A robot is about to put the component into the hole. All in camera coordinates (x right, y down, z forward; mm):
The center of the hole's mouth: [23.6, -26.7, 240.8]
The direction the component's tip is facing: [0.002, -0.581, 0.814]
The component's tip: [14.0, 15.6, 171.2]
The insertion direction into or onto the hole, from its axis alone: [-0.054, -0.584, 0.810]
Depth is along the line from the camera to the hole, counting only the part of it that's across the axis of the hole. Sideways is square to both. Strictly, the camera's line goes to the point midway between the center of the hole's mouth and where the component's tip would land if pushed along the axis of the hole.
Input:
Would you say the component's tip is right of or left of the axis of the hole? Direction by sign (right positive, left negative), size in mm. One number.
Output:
-12
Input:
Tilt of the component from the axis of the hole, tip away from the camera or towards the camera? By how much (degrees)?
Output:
1° away
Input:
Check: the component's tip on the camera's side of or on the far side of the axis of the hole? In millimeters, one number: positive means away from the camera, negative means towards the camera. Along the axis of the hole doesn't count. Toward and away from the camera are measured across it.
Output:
-9
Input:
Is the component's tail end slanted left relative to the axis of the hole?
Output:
yes
